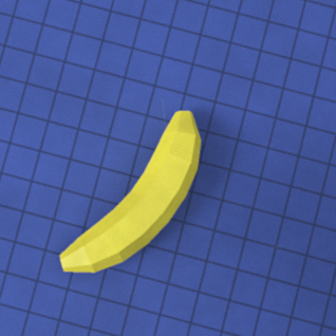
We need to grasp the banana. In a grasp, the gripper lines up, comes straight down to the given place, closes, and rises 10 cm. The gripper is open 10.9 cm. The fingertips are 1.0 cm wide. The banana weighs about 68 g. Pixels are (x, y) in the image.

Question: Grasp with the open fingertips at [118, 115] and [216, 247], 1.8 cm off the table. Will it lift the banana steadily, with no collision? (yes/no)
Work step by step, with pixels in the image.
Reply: Way in: clear.
The fingers overlap it by 1.0 cm from their tips.
They meet a corner or a slope.
That's too steep for friction to hold.
Answer: no
